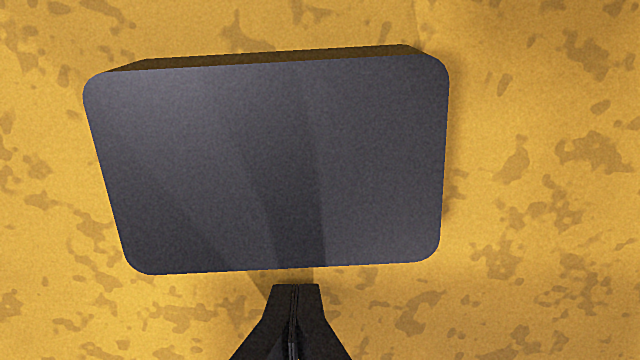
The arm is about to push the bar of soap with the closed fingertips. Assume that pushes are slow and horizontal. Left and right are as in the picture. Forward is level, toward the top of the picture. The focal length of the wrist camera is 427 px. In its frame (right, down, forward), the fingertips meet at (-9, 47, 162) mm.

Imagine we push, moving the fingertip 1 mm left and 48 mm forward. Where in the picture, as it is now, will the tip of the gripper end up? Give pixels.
(289, 189)

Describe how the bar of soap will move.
It slides along with almost no turn.
